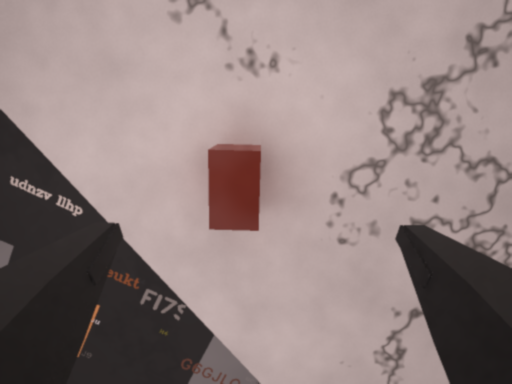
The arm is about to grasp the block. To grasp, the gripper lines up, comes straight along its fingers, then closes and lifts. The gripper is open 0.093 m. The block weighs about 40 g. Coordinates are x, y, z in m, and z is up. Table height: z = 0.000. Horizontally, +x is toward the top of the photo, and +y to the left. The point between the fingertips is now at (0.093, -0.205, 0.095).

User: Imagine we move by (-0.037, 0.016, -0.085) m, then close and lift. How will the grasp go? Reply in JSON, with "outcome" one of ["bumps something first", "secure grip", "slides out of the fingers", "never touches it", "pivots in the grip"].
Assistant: {"outcome": "never touches it"}
